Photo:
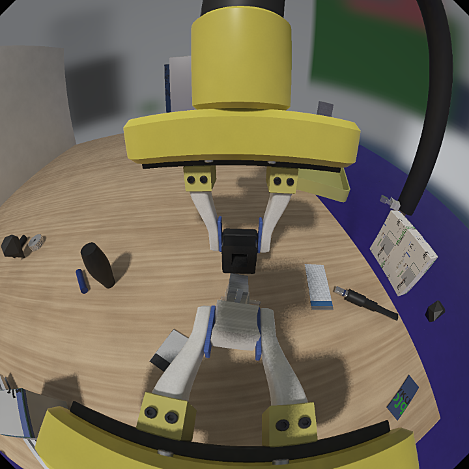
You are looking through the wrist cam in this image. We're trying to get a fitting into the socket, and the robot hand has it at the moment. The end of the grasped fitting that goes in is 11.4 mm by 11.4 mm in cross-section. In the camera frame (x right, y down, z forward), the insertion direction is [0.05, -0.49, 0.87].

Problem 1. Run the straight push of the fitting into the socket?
No. Roll the fitting 9° anticlockwise, as seen from its back end. Then push it straight in.

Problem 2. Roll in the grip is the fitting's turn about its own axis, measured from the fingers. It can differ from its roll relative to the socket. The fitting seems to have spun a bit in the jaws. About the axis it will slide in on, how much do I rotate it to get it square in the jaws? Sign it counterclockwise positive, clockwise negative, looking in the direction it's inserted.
9°

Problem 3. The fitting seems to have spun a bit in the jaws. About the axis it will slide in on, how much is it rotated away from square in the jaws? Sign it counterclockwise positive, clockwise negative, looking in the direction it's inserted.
-9°

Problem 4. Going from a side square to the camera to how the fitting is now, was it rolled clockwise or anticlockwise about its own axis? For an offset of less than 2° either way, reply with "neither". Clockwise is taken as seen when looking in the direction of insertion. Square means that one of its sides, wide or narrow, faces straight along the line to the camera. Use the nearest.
clockwise
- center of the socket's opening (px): (239, 260)
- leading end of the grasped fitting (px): (237, 280)
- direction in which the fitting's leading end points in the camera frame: [0.05, -0.47, 0.88]
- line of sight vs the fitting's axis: 41°
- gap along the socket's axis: 21.6 mm
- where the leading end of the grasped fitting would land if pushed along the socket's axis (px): (238, 260)
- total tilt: 2°
